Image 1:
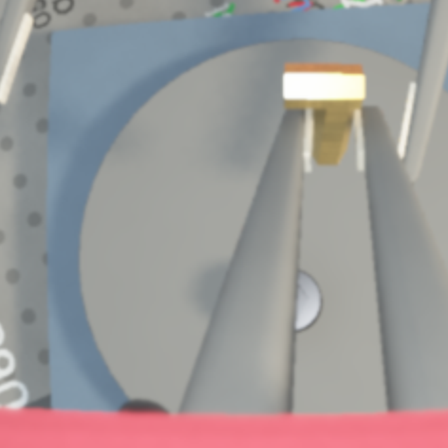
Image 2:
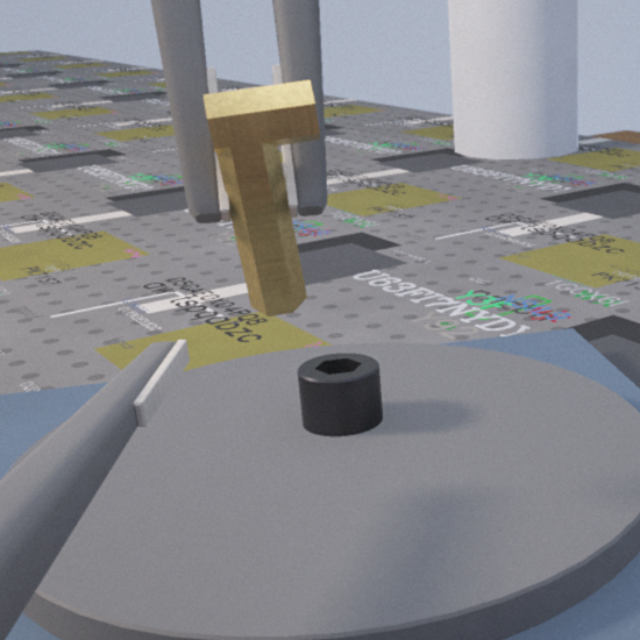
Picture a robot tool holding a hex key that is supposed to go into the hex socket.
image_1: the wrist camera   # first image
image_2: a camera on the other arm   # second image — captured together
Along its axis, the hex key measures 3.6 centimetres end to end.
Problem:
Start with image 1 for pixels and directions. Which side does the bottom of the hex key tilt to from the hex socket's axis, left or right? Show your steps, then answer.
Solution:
Bottom at (327, 150)
30 mm back along its center line: (337, 90)
If it were straight, that would be at (325, 115)
The difference has a component of 12.6 px right
At about 4.86 px/mm, that's 12.6 / 4.86 = 2.6 mm
Its rear end leans asin(2.6 / 30) = 5° that way, so its bottom points left
Answer: left
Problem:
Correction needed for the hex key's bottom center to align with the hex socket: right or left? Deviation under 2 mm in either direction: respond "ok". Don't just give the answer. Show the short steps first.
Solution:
Bottom at (327, 150), hex socket at (289, 299)
Gap along the axis ≈ 24.4 mm
Pushed straight in, it lands at (328, 172)
Its miss has a component of 37.9 px right
Scale that way ≈ 3.79 px/mm
Offset = 37.9 / 3.79 = 10.0 mm
Answer: left
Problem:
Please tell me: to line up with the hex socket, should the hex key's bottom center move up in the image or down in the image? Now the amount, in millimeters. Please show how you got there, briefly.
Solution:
Bottom at (327, 150), hex socket at (289, 299)
Gap along the axis ≈ 24.4 mm
Pushed straight in, it lands at (328, 172)
Its miss has a component of 127.6 px up in the image
Scale that way ≈ 3.73 px/mm
Offset = 127.6 / 3.73 = 34.2 mm
Answer: down, 34.2 mm
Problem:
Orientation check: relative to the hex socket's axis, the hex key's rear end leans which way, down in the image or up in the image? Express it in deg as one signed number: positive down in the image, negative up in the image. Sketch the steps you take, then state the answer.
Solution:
Bottom at (327, 150)
30 mm back along its center line: (337, 90)
If it were straight, that would be at (325, 115)
The difference has a component of 25.5 px up in the image
At about 4.62 px/mm, that's 25.5 / 4.62 = 5.5 mm
Its rear end leans asin(5.5 / 30) = 11° that way, so its bottom points down in the image
Answer: -11
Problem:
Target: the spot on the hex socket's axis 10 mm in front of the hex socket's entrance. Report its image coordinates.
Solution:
(287, 297)
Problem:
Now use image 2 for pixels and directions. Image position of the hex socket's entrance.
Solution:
(338, 366)
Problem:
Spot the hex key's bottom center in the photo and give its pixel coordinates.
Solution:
(279, 305)
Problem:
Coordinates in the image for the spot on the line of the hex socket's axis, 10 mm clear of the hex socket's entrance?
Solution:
(334, 320)
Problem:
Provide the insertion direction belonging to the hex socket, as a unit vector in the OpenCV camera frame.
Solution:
[0.02, 0.93, 0.37]
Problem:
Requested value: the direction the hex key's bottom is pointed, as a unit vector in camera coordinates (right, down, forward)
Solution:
[0.07, 0.84, 0.54]
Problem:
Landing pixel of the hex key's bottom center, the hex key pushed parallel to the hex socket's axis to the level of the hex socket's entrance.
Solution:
(293, 437)
